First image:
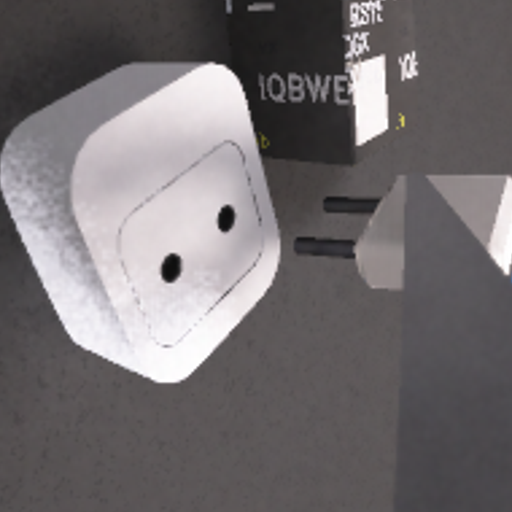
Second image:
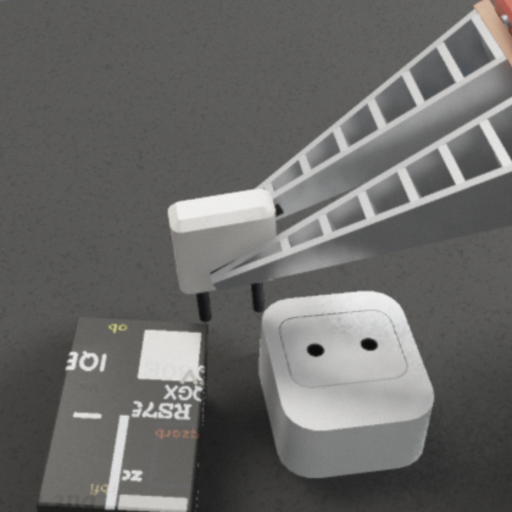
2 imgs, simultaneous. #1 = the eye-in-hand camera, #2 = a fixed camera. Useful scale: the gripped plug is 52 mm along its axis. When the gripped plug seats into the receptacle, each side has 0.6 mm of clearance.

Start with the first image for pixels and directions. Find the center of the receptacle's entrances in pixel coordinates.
(200, 242)

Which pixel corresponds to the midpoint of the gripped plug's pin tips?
(311, 223)

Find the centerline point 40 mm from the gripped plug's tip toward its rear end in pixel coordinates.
(463, 231)

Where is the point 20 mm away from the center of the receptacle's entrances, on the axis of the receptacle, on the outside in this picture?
(278, 259)

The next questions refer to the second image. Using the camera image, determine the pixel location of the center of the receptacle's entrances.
(342, 347)

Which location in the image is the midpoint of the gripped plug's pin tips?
(232, 313)

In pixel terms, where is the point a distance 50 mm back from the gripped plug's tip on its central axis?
(221, 208)

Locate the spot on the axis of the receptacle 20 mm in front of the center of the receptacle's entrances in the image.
(348, 306)

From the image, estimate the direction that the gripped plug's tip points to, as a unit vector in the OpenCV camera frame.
[0.06, 0.76, 0.65]

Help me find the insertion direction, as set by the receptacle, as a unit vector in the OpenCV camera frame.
[-0.05, 0.79, 0.62]

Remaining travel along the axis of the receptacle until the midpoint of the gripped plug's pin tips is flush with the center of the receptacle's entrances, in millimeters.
3.0 mm

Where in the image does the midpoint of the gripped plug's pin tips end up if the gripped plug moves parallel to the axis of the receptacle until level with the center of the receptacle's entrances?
(232, 319)

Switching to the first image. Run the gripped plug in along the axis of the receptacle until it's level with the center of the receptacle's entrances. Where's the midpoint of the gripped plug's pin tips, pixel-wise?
(301, 222)

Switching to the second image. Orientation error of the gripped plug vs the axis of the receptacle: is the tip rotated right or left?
right

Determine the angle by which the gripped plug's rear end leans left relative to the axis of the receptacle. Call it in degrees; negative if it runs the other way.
6

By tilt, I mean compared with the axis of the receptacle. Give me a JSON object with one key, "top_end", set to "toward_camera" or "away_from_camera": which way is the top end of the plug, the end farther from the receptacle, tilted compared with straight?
{"top_end": "toward_camera"}

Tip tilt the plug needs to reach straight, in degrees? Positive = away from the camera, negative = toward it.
-3°

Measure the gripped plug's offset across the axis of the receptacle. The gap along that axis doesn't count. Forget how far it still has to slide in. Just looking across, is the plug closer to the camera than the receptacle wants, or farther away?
farther away

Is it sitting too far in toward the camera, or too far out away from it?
Too far out away from it

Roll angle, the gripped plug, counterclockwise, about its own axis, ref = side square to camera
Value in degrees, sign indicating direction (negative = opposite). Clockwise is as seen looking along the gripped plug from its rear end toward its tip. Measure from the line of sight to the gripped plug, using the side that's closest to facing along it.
5

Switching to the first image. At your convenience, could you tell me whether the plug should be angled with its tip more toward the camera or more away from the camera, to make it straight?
Away

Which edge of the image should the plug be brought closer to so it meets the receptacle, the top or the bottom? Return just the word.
bottom

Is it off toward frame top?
Yes
